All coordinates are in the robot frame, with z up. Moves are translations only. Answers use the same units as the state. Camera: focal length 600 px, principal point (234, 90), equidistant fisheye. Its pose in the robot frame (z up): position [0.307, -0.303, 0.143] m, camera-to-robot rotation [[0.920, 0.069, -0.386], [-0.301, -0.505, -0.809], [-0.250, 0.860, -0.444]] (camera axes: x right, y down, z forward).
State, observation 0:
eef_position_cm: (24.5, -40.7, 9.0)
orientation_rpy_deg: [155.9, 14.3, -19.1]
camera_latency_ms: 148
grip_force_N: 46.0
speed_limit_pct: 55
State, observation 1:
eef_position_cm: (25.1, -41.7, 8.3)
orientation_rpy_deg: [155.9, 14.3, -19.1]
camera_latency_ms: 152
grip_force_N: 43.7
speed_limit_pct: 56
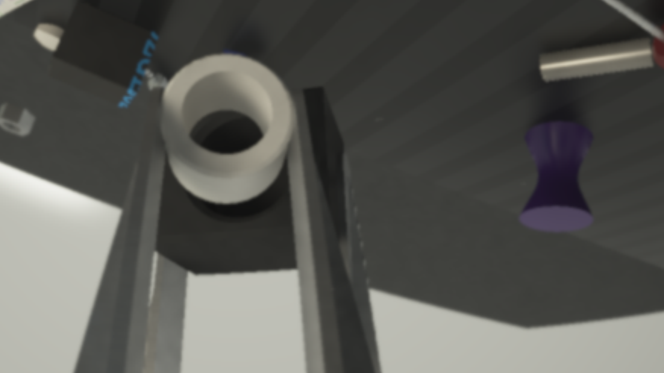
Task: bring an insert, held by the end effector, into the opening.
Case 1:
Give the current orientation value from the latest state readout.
[155.9, 14.3, -19.1]
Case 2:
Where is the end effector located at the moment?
(25.1, -41.7, 8.3)
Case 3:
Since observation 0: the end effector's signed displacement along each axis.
(0.6, -1.0, -0.7)
